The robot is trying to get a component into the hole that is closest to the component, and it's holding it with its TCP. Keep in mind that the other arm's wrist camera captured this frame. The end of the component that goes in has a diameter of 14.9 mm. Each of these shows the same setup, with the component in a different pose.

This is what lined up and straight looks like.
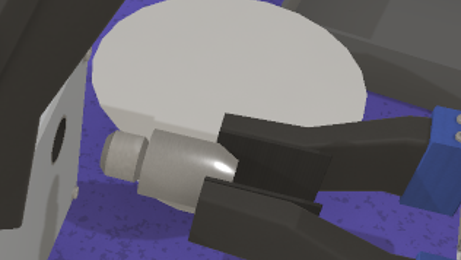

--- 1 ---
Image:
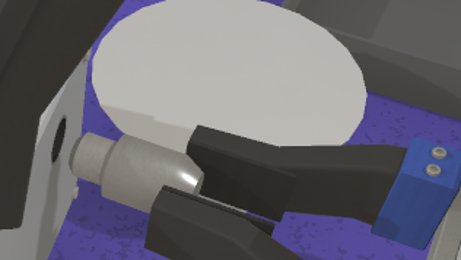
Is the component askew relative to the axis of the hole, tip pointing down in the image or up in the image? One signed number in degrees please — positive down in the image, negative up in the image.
-5
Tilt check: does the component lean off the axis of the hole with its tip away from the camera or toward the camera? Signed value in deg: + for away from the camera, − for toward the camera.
6
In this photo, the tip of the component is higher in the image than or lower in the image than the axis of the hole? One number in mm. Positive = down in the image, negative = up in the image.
2.4
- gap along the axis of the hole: 6.2 mm
